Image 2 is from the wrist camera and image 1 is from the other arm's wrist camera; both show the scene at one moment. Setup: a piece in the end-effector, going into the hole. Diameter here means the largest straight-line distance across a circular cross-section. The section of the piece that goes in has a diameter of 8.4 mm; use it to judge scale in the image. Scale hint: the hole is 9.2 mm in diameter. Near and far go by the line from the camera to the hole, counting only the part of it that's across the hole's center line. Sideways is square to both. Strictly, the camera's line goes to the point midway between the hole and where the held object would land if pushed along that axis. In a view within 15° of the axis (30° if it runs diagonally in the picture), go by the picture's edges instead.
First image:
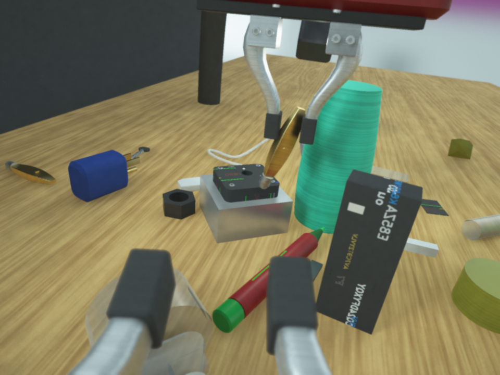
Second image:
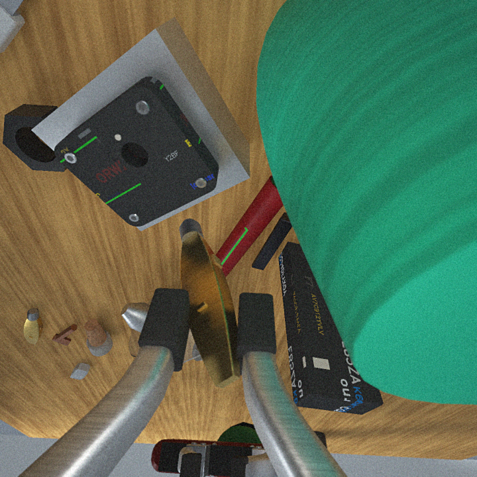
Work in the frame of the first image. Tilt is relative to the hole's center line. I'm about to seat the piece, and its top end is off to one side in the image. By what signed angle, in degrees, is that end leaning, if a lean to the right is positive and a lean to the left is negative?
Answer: 17°
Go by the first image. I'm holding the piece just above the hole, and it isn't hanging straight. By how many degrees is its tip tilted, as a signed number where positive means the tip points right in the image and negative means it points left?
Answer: -17°
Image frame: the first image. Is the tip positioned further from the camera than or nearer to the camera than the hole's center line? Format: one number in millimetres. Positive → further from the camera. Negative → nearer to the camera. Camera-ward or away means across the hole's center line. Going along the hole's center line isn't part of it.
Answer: -29.2
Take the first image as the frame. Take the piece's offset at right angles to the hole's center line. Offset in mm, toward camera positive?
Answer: 29.2 mm
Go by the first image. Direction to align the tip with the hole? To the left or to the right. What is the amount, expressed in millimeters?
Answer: Left, 13.1 mm
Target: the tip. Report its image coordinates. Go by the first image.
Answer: [262, 186]
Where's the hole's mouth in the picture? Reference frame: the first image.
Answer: [246, 172]
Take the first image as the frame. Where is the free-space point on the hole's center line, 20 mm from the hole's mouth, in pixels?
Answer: [249, 150]
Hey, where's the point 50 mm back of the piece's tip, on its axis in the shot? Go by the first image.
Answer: [292, 126]
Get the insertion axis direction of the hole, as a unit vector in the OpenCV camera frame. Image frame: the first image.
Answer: [-0.09, 0.88, 0.46]
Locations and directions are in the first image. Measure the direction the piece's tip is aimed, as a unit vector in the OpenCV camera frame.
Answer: [-0.39, 0.81, 0.44]
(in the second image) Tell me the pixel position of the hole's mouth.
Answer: [134, 155]
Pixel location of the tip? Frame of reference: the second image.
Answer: [188, 224]
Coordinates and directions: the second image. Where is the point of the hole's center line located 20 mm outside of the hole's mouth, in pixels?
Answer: [114, 187]
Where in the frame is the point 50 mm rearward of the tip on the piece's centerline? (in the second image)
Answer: [215, 333]
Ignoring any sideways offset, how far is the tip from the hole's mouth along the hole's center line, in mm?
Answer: 3.8 mm
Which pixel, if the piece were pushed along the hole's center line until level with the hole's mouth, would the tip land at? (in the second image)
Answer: [190, 218]
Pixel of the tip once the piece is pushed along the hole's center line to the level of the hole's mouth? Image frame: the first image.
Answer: [261, 191]
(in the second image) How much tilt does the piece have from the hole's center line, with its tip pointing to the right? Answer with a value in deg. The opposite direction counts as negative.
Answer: -15
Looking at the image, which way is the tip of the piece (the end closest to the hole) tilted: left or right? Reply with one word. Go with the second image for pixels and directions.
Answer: left
